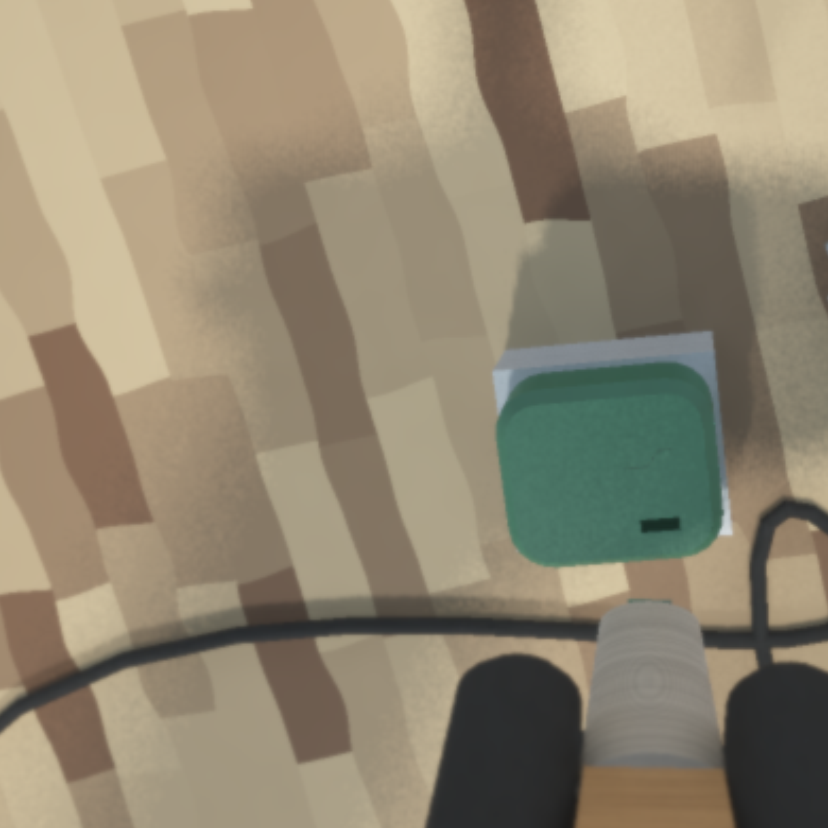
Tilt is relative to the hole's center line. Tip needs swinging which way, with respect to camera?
Toward the camera.

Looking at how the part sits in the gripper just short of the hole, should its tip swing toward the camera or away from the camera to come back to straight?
Its tip should swing 16° toward the camera.

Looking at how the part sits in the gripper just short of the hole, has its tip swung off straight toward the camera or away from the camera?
Its tip has swung 16° away from the camera.

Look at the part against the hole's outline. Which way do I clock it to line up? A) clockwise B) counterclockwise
B

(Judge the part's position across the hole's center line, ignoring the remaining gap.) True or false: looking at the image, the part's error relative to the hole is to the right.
False

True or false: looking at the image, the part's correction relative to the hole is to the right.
True
